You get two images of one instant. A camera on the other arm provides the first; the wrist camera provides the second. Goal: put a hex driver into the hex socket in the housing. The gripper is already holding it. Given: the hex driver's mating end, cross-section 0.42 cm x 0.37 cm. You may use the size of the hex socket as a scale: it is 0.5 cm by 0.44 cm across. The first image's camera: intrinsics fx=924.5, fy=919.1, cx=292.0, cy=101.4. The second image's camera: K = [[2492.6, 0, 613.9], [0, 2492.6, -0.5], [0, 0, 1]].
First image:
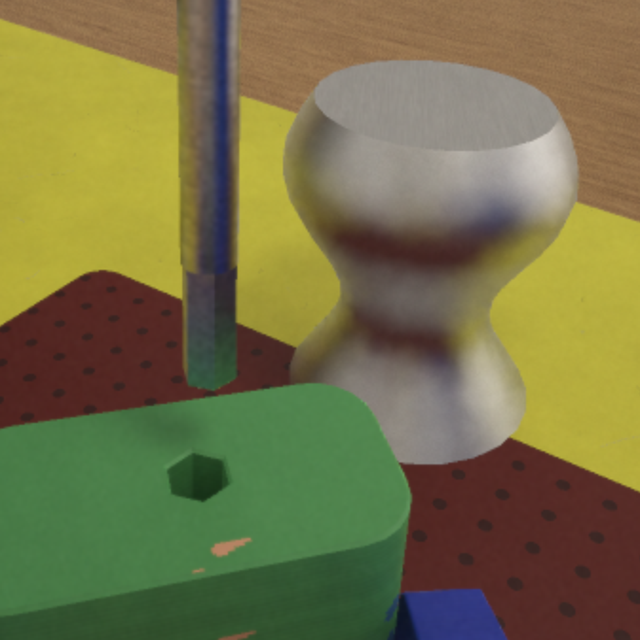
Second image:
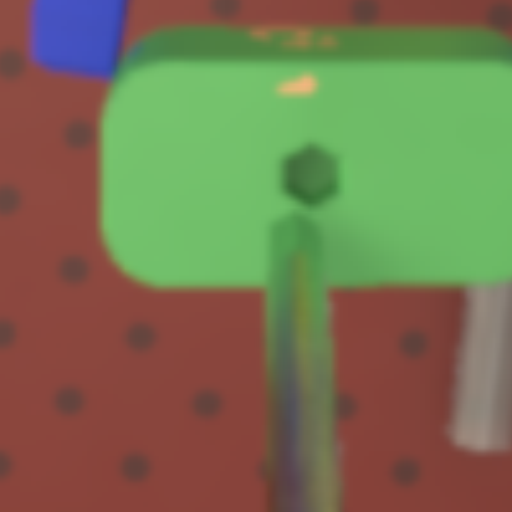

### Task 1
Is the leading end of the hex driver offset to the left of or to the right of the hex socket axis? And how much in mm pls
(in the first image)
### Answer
right, 0.8 mm

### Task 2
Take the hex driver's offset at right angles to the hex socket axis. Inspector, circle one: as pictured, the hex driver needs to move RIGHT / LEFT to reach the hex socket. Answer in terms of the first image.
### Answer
Left

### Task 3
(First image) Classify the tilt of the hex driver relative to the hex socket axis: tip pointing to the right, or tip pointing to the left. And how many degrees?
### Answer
0 degrees

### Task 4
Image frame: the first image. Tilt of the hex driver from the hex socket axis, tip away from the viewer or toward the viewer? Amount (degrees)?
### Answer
toward, 4 degrees

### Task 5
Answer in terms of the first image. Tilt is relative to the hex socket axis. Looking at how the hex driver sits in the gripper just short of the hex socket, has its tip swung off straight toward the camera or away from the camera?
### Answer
Its tip has swung 4° toward the camera.

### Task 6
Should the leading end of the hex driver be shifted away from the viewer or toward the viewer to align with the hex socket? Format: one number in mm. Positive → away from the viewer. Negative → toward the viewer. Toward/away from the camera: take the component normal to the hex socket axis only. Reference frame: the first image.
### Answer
-3.1
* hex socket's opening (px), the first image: (197, 474)
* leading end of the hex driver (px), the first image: (209, 376)
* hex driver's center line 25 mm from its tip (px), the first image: (209, 63)
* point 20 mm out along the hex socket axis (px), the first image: (198, 249)
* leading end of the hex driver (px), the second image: (294, 236)
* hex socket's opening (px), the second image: (312, 177)
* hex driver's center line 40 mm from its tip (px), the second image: (302, 451)
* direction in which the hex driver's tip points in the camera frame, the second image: [-0.14, -0.21, 0.97]
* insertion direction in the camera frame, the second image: [-0.14, -0.15, 0.98]
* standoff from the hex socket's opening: 6.7 mm
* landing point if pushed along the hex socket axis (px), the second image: (293, 215)
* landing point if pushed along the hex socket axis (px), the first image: (208, 443)
